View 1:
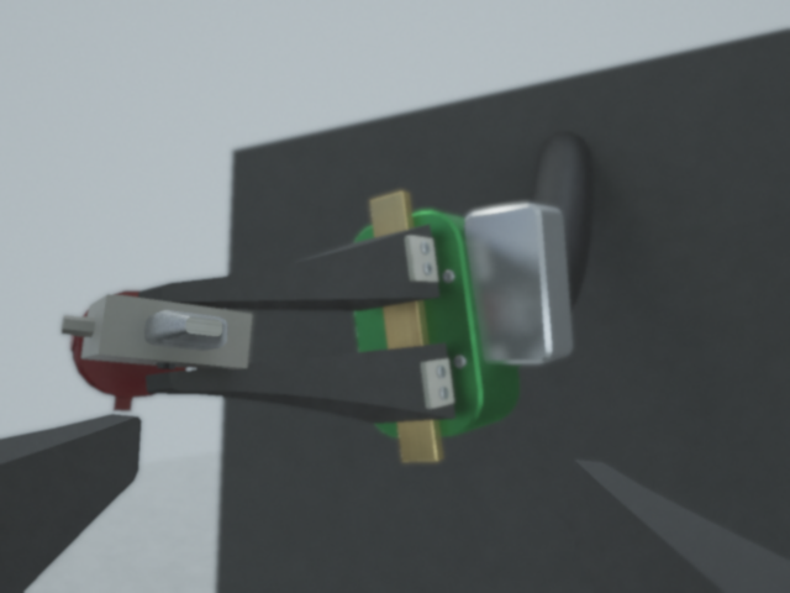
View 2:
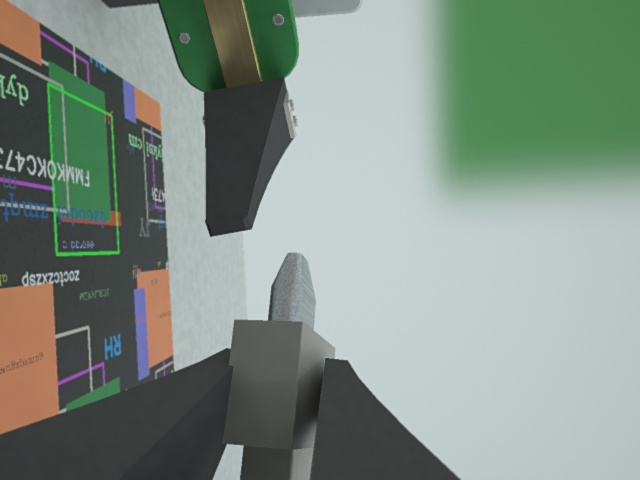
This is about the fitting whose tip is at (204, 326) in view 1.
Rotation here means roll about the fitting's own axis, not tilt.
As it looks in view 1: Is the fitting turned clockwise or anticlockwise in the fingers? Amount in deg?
clockwise, 11 deg
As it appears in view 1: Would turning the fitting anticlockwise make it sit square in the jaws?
yes
